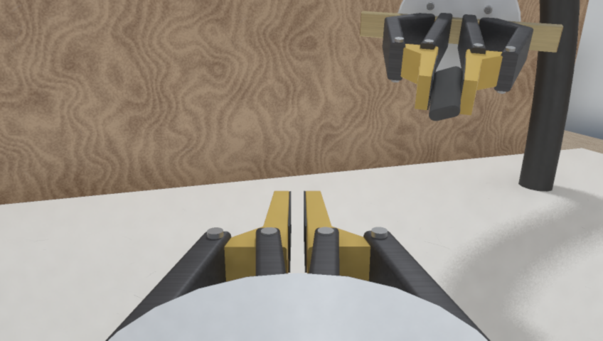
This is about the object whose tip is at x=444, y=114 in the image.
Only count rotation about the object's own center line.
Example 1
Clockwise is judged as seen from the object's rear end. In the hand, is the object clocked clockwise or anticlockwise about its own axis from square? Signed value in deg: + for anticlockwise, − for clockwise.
-23
